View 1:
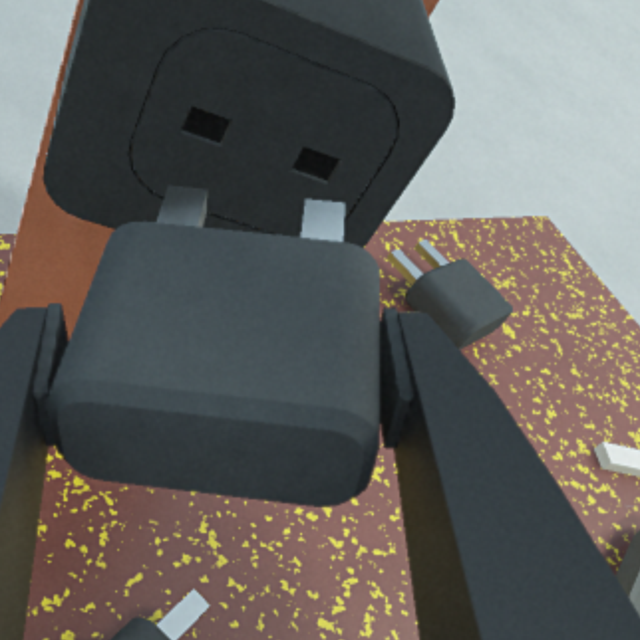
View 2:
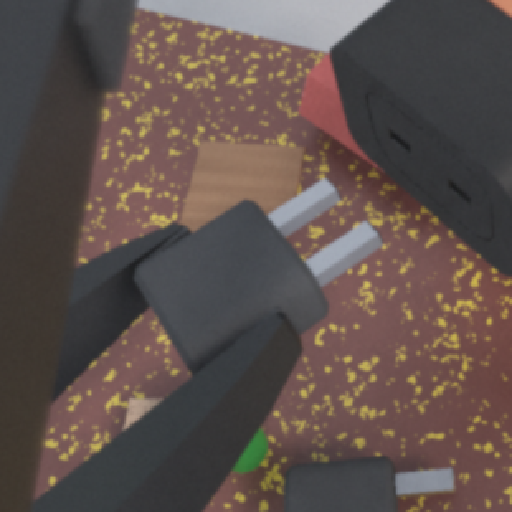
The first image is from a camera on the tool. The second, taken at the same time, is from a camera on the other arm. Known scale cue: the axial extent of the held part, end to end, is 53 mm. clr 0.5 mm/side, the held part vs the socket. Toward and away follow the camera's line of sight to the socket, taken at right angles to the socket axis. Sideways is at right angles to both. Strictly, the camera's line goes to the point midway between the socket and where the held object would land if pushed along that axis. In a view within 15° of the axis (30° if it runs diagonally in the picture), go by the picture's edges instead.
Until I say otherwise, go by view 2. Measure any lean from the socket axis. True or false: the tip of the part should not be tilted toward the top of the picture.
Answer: False

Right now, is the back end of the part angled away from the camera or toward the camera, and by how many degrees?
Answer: Away from the camera, 3 degrees

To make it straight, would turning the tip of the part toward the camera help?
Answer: No

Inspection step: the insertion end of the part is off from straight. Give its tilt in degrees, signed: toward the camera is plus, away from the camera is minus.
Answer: 3°

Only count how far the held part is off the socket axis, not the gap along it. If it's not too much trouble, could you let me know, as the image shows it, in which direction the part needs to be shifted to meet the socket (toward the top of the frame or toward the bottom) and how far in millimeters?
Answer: Toward the bottom of the frame, 4.6 mm

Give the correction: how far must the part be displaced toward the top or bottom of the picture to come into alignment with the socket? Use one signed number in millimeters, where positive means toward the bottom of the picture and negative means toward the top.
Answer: +4.6 mm
